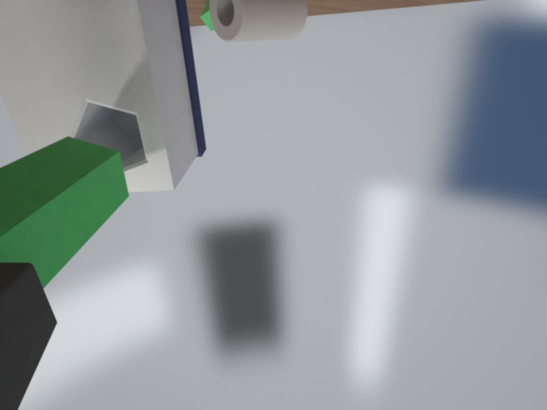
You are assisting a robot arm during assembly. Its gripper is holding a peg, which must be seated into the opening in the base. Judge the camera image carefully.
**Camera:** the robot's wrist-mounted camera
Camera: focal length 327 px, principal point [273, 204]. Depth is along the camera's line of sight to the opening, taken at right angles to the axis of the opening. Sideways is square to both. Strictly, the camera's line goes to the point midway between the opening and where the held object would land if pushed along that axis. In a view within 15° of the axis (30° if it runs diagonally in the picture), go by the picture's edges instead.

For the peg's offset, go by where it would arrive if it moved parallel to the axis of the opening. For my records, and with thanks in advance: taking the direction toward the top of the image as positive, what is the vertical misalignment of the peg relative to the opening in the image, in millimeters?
-4.9 mm

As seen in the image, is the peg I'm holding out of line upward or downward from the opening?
downward

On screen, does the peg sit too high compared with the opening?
No

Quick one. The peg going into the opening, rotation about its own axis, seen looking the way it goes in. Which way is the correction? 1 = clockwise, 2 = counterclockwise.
2
